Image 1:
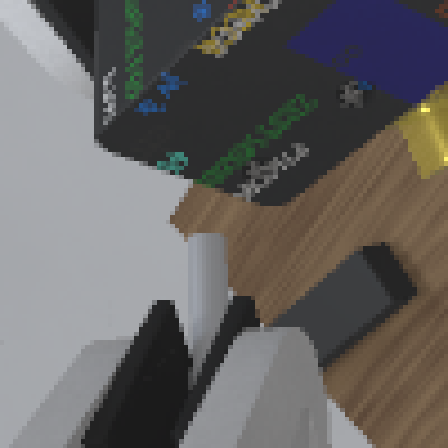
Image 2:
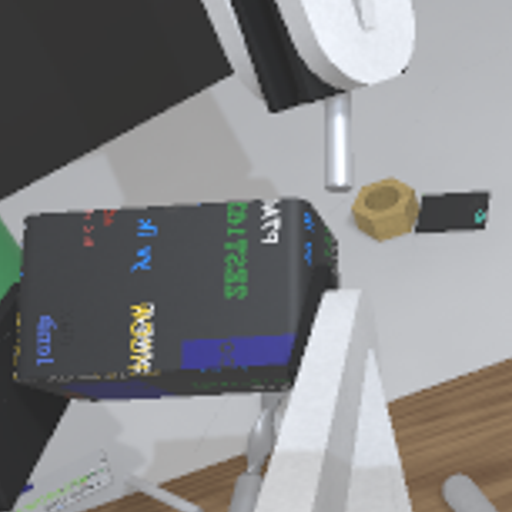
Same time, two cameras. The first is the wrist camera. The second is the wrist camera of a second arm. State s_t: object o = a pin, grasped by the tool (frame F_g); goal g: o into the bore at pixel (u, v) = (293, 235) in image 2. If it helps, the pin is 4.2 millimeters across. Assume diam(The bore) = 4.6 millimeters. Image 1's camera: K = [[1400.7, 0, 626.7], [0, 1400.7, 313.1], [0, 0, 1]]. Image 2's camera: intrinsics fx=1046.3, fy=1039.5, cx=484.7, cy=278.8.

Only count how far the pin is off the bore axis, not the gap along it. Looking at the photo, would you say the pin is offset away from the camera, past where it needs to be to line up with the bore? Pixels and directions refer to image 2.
No
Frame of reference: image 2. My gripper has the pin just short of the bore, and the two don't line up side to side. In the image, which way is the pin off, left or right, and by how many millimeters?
Right, 6.8 mm
